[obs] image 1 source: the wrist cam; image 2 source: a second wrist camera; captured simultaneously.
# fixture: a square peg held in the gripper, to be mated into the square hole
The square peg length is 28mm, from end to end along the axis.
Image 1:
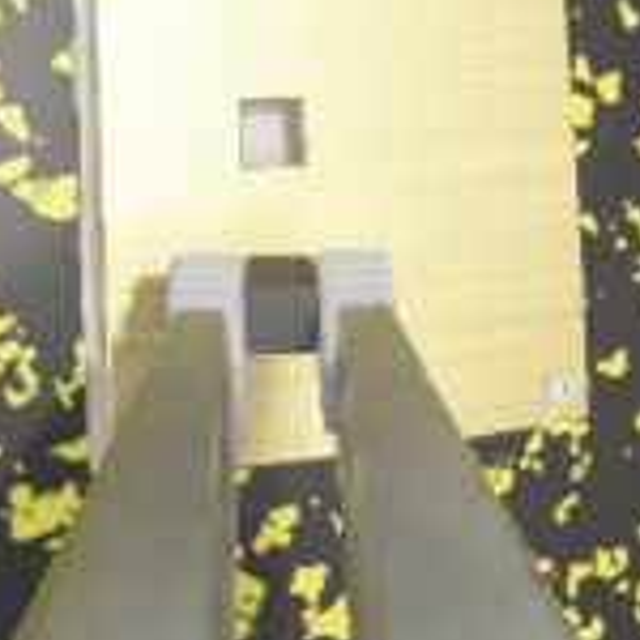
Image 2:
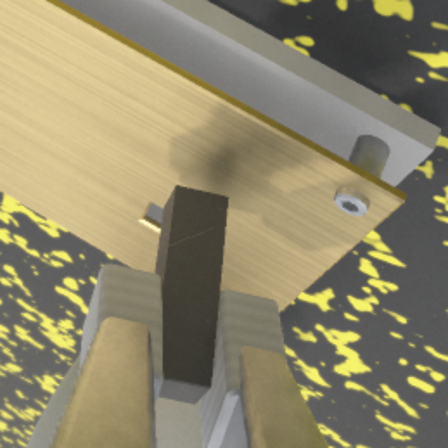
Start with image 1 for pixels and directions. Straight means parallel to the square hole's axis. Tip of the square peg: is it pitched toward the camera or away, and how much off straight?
Away, 18°
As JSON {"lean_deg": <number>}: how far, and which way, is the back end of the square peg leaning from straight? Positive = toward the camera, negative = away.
{"lean_deg": 18}
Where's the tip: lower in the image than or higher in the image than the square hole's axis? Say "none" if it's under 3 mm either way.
lower
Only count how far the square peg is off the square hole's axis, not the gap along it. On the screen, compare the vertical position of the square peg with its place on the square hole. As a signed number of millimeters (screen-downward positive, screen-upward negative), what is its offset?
+20.9 mm
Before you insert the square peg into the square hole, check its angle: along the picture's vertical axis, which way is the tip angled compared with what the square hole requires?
Up
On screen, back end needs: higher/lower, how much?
Higher, 6°
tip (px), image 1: (280, 283)
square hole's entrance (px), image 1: (273, 132)
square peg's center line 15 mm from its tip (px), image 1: (281, 301)
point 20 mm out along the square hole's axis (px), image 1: (323, 126)
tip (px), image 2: (195, 201)
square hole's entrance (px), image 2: (169, 226)
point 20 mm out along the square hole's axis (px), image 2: (116, 332)
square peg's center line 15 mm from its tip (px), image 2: (184, 297)
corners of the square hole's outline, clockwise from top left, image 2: (151, 203), (199, 231), (187, 248), (141, 221)
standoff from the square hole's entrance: 3.0 mm
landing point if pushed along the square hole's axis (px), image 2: (203, 185)
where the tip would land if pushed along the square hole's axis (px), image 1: (273, 282)
